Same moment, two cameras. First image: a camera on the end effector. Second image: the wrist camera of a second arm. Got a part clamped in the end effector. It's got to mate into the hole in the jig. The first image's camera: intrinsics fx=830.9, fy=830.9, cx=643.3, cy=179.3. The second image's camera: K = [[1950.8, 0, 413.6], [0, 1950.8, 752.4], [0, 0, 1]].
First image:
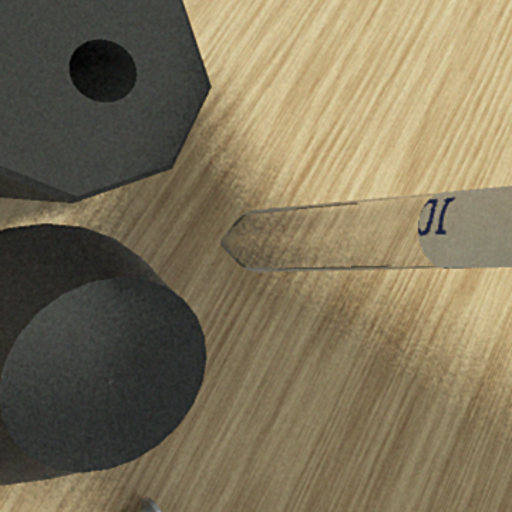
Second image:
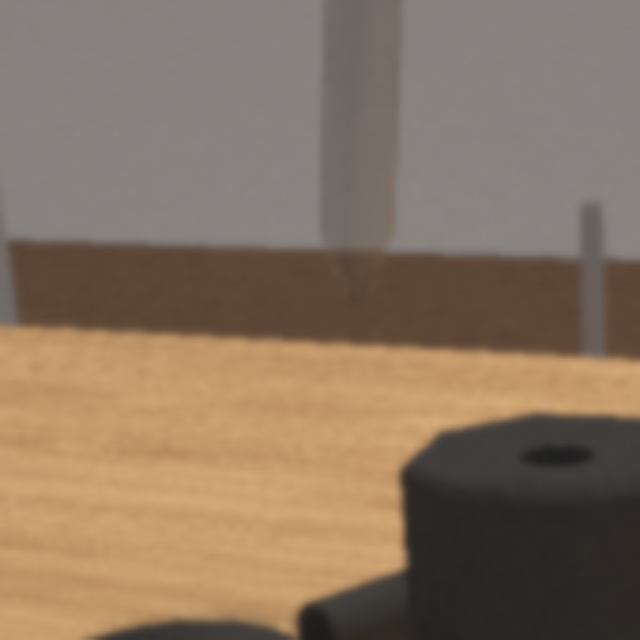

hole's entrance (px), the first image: [103, 71]
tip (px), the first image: [227, 242]
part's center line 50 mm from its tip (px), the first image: [439, 230]
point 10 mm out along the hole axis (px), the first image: [133, 68]
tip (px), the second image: [355, 300]
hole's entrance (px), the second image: [557, 456]
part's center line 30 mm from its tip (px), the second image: [361, 70]
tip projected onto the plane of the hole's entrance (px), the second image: [368, 486]
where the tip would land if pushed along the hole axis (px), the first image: [143, 233]
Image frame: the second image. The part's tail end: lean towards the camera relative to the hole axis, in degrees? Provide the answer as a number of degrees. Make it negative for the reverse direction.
-1
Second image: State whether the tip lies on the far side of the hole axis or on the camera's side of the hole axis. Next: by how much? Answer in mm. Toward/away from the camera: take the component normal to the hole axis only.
camera's side, 10.7 mm
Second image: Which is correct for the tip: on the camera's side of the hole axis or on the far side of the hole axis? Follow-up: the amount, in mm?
camera's side, 10.7 mm
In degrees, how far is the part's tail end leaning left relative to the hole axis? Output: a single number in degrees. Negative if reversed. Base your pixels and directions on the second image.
-5
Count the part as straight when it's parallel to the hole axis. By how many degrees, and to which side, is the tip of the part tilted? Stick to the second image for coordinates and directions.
5° to the left
